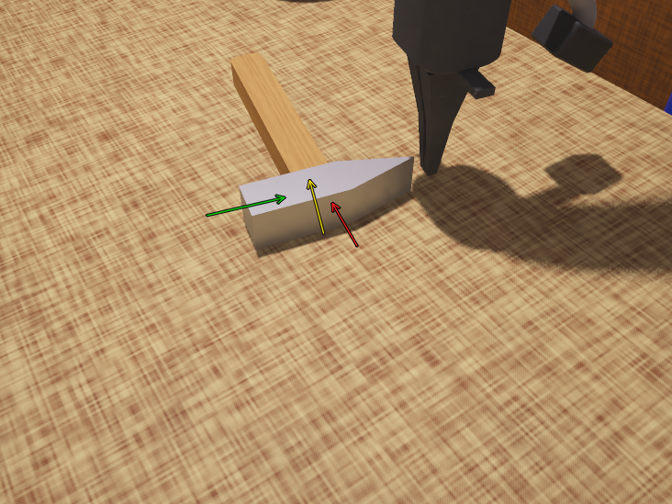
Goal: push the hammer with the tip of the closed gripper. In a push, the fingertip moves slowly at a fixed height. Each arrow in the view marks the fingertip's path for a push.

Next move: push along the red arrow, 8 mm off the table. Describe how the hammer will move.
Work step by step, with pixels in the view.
The push goes from [357, 246] to [332, 203].
In the view, it goes mostly up.
The center of mass is at [312, 191]. Projected to the push's height, it's at [312, 199].
The push's line passes right of the center of mass.
Pushing up, right of the center of mass, turns it counterclockwise.
Answer: It slides, and turns counterclockwise by about 10° (seen from above).
